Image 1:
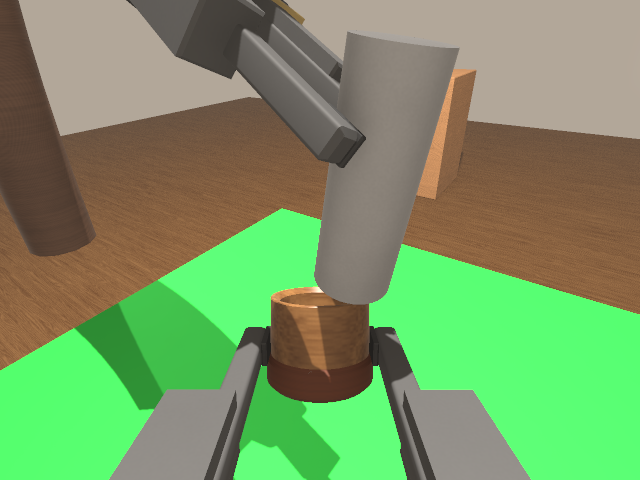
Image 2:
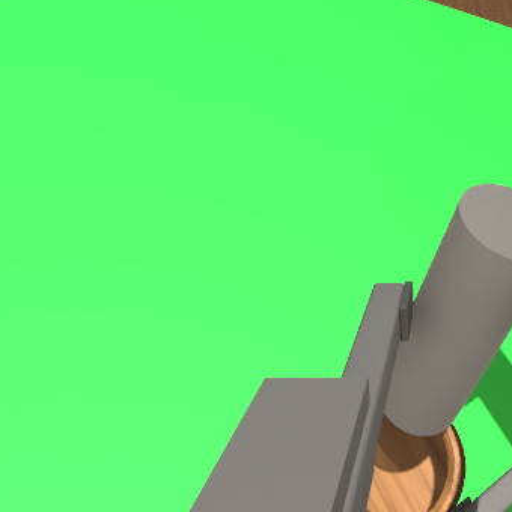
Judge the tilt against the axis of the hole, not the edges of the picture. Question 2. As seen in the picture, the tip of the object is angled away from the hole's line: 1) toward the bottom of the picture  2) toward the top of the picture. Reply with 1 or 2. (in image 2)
1

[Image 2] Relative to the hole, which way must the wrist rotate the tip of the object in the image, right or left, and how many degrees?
Right, 20 degrees

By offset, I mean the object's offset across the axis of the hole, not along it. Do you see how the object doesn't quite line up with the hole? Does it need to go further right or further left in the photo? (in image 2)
It needs to go further left.

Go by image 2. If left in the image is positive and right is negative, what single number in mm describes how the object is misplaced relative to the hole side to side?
-7.0 mm

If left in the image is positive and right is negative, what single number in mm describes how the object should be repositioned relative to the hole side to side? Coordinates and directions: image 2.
+7.0 mm

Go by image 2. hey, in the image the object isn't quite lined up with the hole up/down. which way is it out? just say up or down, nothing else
up
